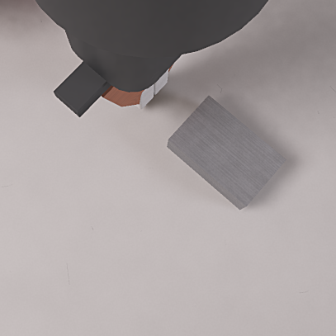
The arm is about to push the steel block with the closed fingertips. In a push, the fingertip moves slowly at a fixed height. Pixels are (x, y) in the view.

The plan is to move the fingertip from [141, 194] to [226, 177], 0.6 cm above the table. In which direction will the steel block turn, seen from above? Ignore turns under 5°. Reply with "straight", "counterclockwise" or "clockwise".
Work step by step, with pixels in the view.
In the view, it goes mostly right.
The center of mass is at [224, 153].
The push's line passes below the center of mass.
Pushing right, below the center of mass, turns it counterclockwise.
Answer: counterclockwise
